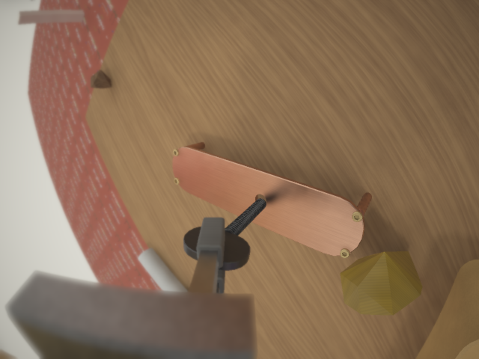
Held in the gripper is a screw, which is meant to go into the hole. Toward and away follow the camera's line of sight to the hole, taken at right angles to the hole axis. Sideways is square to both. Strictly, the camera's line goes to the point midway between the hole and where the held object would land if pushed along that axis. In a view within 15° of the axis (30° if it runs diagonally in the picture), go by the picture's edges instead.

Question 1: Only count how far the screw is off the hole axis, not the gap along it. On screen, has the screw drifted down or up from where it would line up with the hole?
Down
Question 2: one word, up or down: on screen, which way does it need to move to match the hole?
up
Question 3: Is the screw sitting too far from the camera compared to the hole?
No
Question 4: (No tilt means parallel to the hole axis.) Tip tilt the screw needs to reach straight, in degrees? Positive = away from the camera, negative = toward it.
-8°
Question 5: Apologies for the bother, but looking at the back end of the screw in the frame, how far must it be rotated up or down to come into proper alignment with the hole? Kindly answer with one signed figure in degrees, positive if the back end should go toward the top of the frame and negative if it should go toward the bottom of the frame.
+6°
